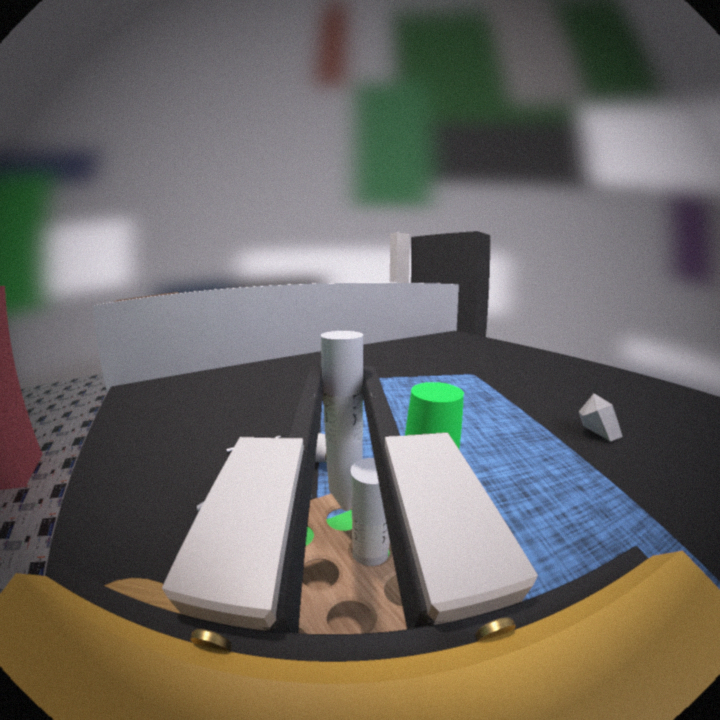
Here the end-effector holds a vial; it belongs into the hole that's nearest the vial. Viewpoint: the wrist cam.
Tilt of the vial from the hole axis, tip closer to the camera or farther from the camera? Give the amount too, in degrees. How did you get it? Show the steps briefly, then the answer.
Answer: Tip at [346, 508]
50 mm back along its center line: [343, 435]
If it were straight, that would be at [343, 435]
The difference has a component of 0.2 px closer to the camera
At about 1.02 px/mm, that's 0.2 / 1.02 = 0.2 mm
Its rear end leans asin(0.2 / 50) = 0° that way
Final answer: 0°
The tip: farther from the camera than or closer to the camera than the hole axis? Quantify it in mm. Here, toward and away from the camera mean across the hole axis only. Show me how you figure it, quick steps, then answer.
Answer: Tip at [346, 508], hole at [343, 517]
Gap along the axis ≈ 6.6 mm
Pushed straight in, it lands at [346, 516]
Its miss has a component of 1.1 px farther from the camera
Scale that way ≈ 1.17 px/mm
Offset = 1.1 / 1.17 = 0.9 mm
Final answer: 0.9 mm farther
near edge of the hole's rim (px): [343, 529]
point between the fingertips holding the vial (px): [342, 380]
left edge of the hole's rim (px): [326, 517]
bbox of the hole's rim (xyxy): [326, 506, 359, 529]
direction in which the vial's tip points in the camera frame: [0.00, 0.97, 0.26]
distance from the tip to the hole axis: 2.3 mm
